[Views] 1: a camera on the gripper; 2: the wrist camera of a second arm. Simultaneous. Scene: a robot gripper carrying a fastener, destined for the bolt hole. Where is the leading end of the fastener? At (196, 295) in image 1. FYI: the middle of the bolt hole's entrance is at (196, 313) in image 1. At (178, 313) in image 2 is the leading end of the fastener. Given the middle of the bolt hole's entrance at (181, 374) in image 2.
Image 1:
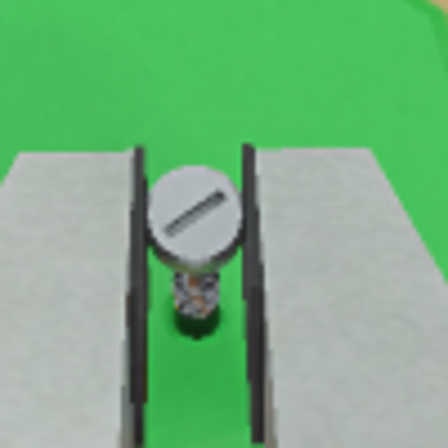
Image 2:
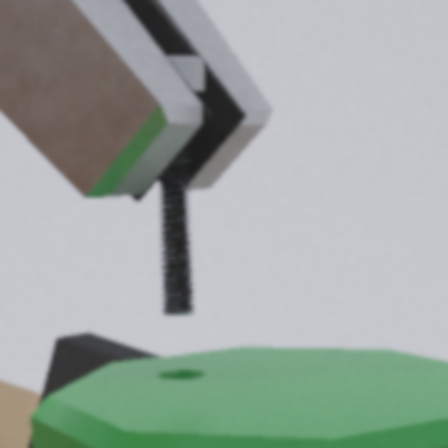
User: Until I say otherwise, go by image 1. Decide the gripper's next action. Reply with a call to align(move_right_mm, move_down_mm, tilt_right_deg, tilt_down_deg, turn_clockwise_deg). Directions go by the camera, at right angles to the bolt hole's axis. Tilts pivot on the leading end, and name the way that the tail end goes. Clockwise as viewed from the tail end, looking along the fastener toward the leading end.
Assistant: align(0.0, 0.0, 0, 0, 0)
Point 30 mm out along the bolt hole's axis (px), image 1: (194, 192)
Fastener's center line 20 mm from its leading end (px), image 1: (194, 215)
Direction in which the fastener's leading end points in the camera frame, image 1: [-0.01, 0.29, 0.96]
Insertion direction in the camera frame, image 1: [0.00, 0.29, 0.96]
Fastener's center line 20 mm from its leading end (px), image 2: (168, 64)
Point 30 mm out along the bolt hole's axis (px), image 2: (166, 0)
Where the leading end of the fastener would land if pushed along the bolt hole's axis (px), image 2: (181, 374)
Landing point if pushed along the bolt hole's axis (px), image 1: (196, 313)
